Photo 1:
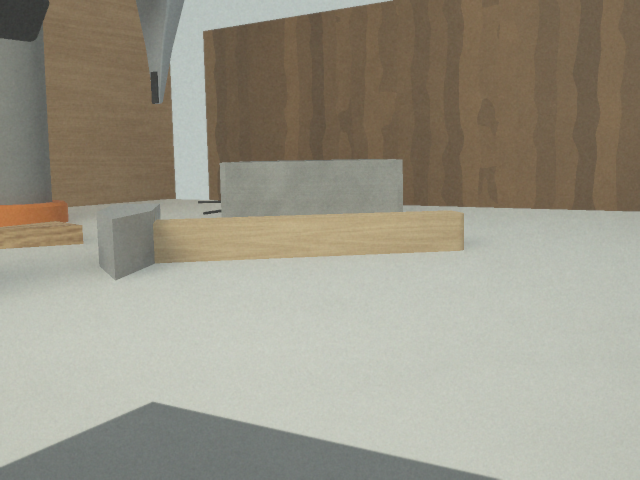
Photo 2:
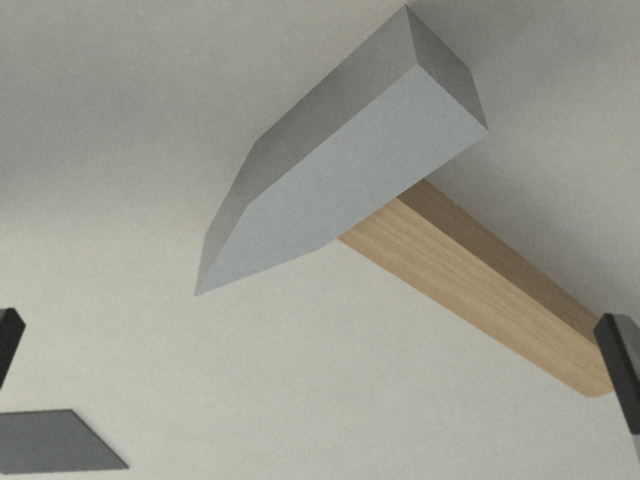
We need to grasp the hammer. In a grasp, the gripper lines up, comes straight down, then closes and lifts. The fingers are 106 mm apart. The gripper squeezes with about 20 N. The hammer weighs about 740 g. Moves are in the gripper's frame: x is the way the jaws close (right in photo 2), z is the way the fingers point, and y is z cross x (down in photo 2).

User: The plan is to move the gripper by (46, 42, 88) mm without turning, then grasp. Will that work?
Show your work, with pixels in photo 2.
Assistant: Open fingertips: (292, 168) and (602, 172)
Their height above the table: 8 mm
Way in: a finger hits the hammer at (286, 222).
Answer: No.
